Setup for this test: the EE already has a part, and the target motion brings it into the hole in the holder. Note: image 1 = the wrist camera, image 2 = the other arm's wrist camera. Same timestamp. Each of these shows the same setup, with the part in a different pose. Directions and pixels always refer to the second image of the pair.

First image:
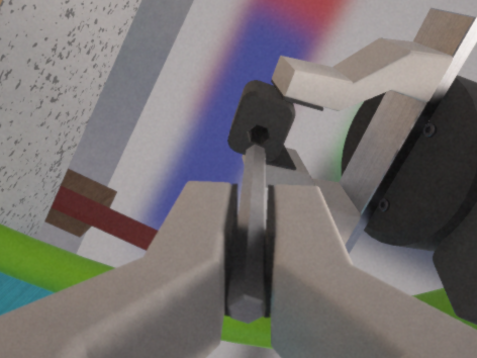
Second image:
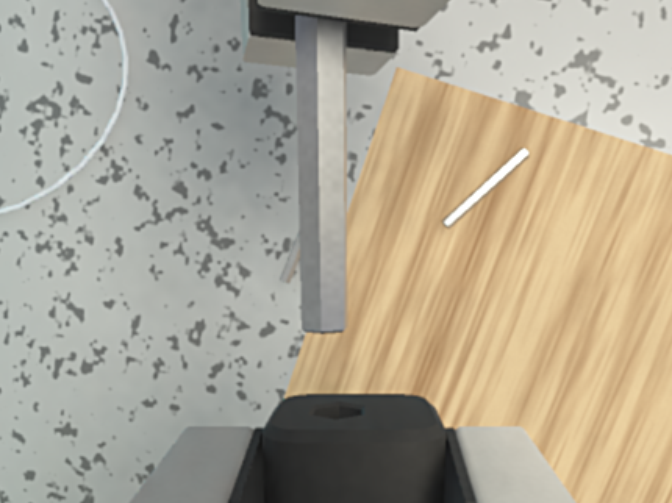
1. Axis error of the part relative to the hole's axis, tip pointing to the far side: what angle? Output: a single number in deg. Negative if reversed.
0.0
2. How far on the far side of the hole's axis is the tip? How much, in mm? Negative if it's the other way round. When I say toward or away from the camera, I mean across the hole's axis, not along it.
+0.2
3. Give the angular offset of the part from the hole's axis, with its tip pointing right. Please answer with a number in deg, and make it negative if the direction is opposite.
0.0
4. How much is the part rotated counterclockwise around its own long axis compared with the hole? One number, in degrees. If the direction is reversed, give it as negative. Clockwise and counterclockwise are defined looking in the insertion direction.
-4.2
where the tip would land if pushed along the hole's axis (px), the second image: (325, 409)
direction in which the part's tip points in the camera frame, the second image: [0.00, 0.99, 0.17]

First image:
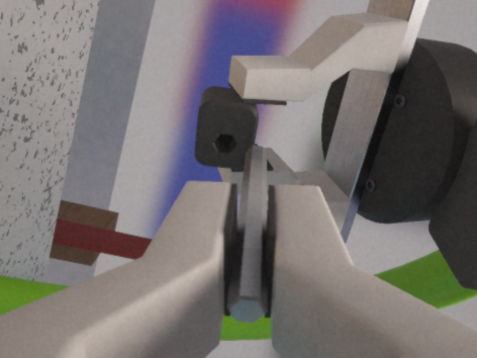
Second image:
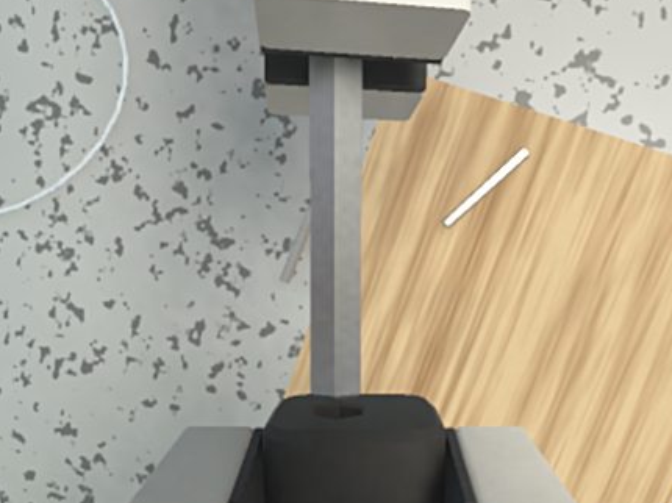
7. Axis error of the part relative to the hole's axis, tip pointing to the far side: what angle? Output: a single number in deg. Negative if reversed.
-6.5
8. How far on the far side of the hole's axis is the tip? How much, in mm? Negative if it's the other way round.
-9.5
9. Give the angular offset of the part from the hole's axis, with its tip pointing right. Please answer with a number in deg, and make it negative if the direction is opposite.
-0.5
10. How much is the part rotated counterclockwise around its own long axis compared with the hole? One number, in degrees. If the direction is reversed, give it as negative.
-0.3
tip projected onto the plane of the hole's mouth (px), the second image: (336, 433)
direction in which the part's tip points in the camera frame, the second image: [0.00, 1.00, 0.06]

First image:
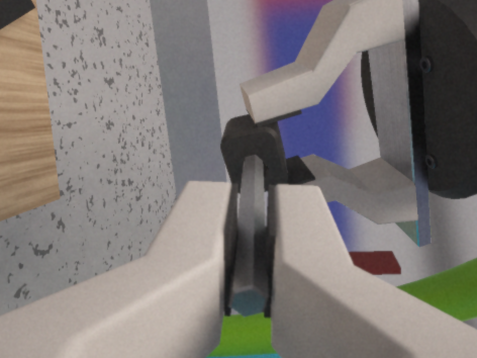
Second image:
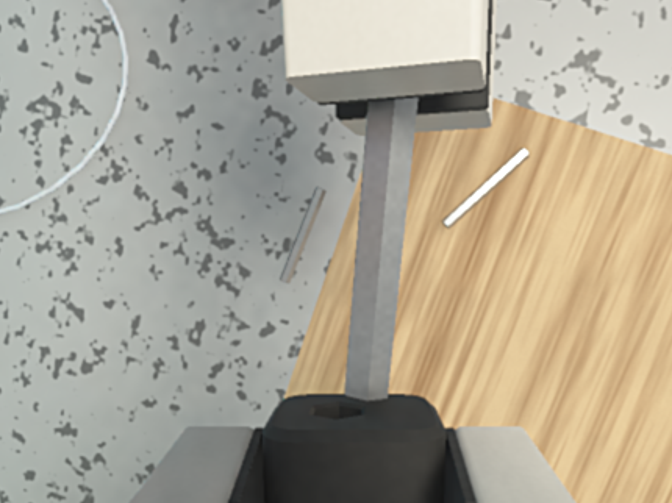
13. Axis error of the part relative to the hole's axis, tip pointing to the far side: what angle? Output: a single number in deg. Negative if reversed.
+2.7
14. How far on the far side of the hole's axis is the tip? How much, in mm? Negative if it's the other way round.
+0.1
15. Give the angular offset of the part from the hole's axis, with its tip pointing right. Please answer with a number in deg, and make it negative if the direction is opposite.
-4.9
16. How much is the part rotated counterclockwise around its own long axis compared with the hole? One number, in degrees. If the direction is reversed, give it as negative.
+3.2
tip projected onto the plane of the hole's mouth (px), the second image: (365, 409)
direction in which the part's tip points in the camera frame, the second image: [-0.09, 0.97, 0.22]

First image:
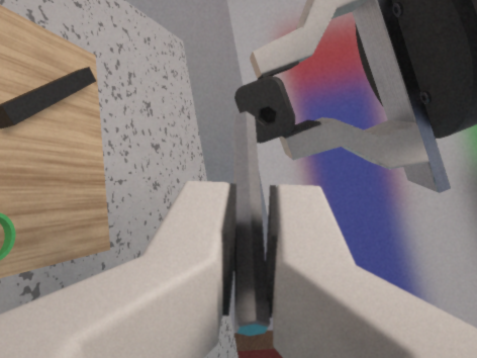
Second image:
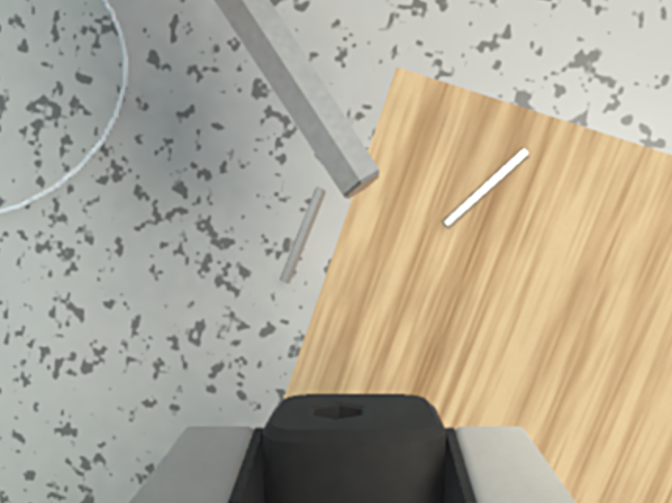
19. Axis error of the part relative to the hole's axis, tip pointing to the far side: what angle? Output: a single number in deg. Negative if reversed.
-4.4
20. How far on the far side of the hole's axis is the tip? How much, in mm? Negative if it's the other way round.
+2.8
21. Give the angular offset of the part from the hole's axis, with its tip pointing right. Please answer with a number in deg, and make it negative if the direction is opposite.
+33.8
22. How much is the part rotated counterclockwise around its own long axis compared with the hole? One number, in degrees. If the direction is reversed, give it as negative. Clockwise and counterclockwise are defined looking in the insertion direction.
-2.9
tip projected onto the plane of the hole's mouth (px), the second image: (363, 403)
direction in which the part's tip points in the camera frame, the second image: [0.56, 0.83, 0.09]

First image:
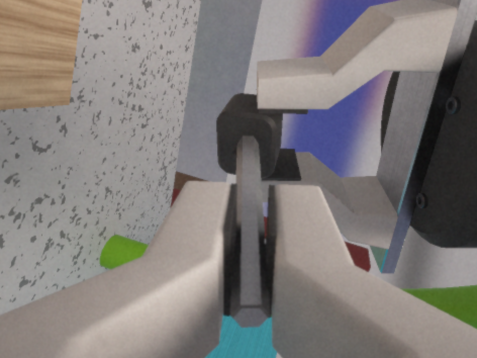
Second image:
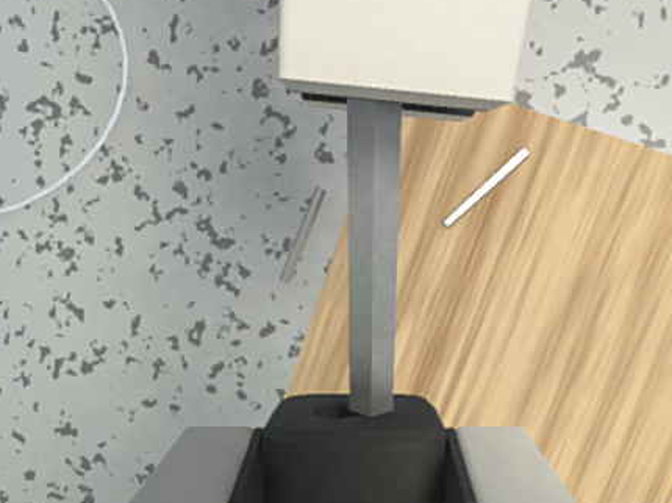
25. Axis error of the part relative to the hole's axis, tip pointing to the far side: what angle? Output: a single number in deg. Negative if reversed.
+13.4
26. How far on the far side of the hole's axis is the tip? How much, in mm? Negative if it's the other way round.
-1.1
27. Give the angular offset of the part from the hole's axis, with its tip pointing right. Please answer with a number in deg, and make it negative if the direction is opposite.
0.0
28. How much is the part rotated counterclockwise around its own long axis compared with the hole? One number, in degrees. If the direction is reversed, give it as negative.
-0.7
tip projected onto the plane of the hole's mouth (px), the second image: (370, 412)
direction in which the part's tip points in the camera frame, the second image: [0.00, 0.92, 0.40]

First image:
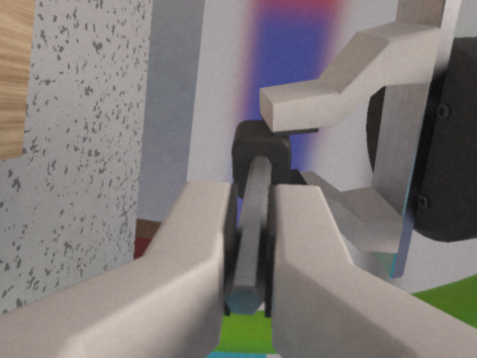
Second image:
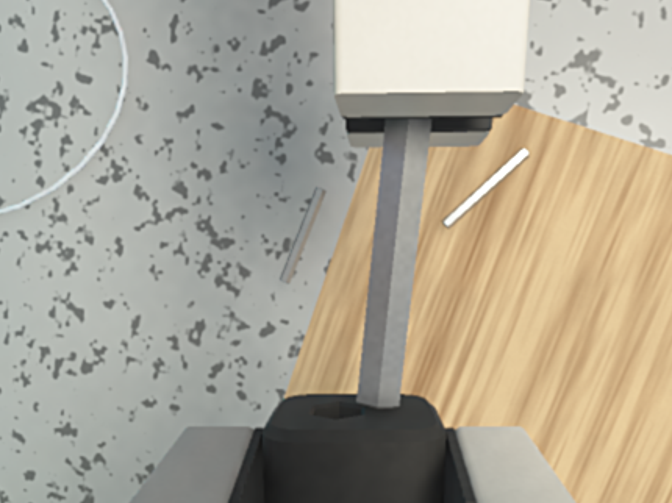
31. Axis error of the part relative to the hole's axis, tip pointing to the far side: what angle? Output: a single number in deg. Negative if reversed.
-1.9
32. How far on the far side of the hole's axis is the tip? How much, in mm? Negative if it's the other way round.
+0.1
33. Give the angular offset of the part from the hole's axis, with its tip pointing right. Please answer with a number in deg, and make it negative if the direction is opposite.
-5.9
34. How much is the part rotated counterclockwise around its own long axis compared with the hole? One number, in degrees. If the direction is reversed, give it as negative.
-2.5
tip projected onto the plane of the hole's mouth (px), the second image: (377, 409)
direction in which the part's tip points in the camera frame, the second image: [-0.10, 0.99, 0.14]
